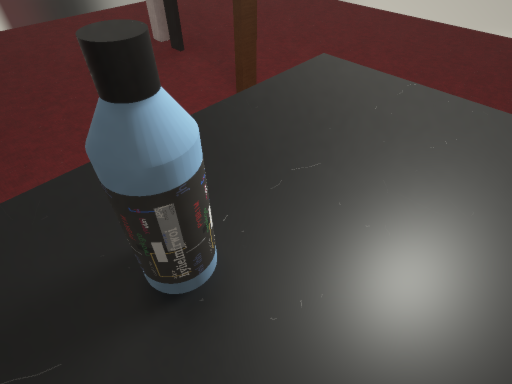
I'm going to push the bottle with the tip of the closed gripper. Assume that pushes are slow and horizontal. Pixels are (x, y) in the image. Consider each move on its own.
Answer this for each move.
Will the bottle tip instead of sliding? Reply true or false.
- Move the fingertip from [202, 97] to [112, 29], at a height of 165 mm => true
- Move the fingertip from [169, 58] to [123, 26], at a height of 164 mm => true
